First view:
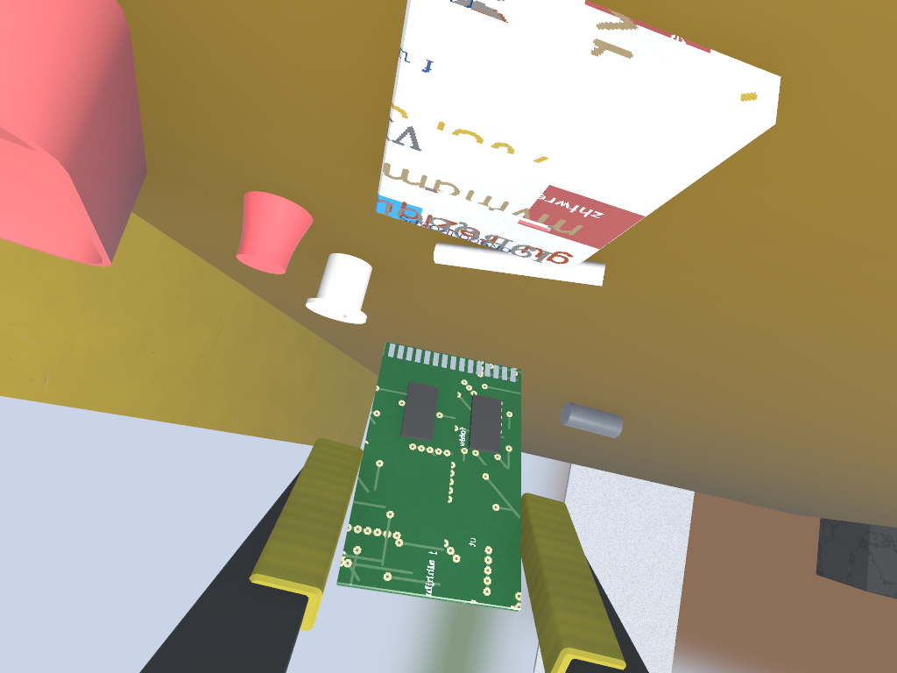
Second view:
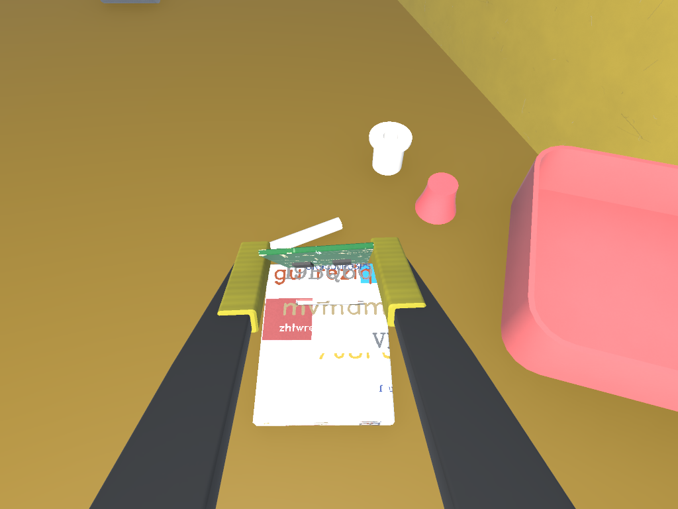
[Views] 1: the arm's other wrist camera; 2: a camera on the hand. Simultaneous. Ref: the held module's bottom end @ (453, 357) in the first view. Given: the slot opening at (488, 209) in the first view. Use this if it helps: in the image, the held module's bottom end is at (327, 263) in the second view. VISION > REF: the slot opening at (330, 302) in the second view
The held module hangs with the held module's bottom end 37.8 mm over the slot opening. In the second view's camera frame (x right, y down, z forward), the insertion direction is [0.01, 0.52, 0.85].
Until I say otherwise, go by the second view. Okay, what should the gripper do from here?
Tilt the held module's rear end 3° right and 26° away from the camera, pivoting on its tip. Roll it 3° clockwise, as seen from its rear end. Move the held module 1.0 mm away from the camera. Then guide it straight in.
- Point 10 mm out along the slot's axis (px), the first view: (479, 247)
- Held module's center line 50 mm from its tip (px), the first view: (430, 593)
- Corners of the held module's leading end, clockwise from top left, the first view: (385, 340), (521, 368), (519, 372), (384, 345)
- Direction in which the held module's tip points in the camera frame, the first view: [0.08, -0.79, 0.61]
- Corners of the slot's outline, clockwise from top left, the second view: (297, 300), (363, 299), (363, 303), (296, 304)
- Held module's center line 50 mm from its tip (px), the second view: (316, 249)
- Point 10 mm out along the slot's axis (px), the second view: (329, 292)
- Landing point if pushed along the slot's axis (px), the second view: (330, 303)
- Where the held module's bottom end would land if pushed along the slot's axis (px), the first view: (488, 208)
